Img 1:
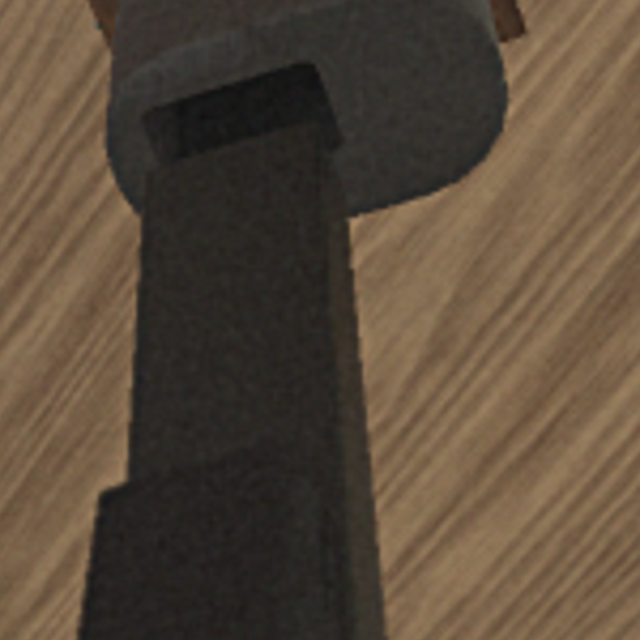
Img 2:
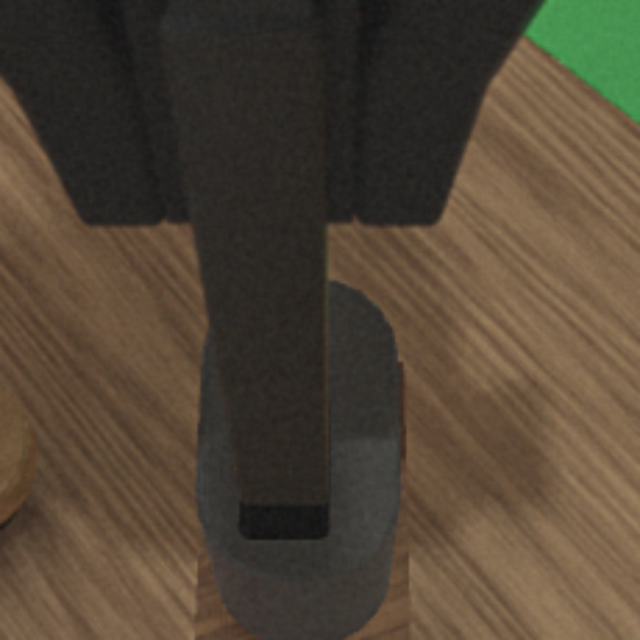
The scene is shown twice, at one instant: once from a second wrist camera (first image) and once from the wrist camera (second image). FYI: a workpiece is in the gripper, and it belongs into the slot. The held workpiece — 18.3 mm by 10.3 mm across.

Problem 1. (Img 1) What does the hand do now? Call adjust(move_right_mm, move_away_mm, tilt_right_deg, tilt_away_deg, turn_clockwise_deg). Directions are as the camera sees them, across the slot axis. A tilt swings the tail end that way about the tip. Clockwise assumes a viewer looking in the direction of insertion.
adjust(-0.2, -0.3, 0, 0, 0)
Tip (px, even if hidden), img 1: (245, 183)
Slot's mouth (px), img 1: (242, 130)
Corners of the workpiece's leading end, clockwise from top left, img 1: (151, 171), (311, 122), (338, 194), (182, 241)
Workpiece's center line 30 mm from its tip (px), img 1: (248, 362)
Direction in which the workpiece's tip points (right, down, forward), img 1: [-0.01, -0.54, 0.84]
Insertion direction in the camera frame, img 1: [-0.01, -0.54, 0.84]
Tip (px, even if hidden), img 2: (285, 434)
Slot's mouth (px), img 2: (285, 466)
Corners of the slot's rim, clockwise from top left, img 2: (242, 396), (329, 396), (329, 539), (238, 539)
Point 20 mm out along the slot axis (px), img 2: (279, 402)
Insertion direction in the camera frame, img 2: [0.00, 0.45, 0.89]
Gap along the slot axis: 10.0 mm
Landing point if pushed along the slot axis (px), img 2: (287, 465)
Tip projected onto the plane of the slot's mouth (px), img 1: (244, 132)
